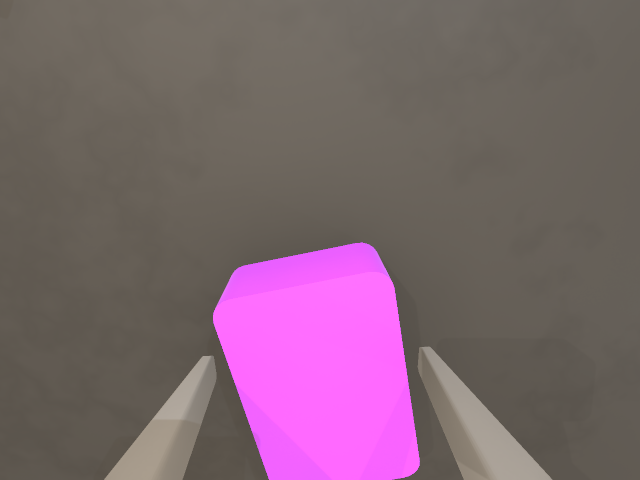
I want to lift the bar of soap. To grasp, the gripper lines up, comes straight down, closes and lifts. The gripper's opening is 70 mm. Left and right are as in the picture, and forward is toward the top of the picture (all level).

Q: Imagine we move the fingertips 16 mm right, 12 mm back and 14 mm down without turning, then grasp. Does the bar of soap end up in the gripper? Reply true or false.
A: false

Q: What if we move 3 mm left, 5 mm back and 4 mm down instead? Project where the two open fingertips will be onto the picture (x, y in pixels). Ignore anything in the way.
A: [211, 370] and [406, 361]

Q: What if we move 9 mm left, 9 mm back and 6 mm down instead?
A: [196, 375] and [386, 367]

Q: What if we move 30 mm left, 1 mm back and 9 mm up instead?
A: [112, 391] and [333, 381]
